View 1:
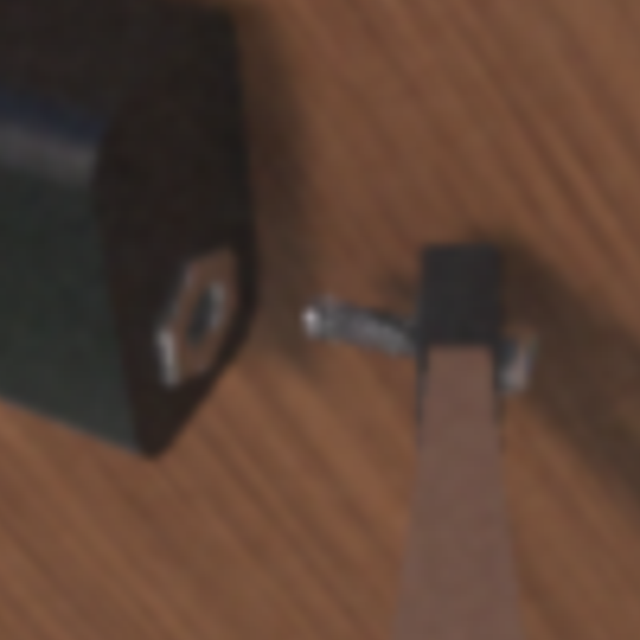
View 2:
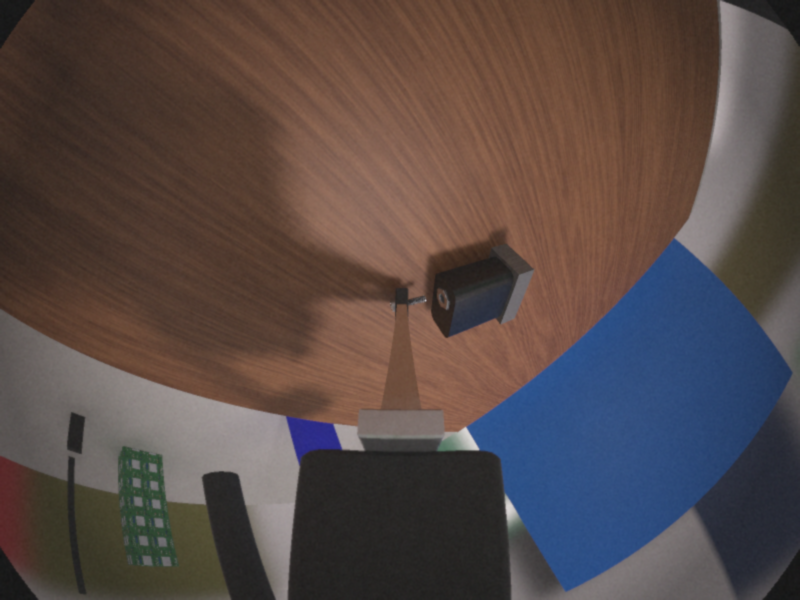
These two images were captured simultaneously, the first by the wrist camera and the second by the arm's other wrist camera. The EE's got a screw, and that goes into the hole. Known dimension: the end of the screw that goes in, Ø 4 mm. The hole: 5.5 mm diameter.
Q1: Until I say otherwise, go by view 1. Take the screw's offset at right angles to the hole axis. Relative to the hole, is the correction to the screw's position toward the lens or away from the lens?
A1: Toward the lens

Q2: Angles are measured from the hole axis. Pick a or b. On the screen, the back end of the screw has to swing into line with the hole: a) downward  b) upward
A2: a

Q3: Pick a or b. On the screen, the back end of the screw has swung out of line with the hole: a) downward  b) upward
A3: b

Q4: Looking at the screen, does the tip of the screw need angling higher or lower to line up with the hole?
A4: Higher

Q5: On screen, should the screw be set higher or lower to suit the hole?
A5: lower

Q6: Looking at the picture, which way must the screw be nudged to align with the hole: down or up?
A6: Down

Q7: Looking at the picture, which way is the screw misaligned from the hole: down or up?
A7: Up

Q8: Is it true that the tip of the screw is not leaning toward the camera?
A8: No

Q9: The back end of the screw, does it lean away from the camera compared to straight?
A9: Yes
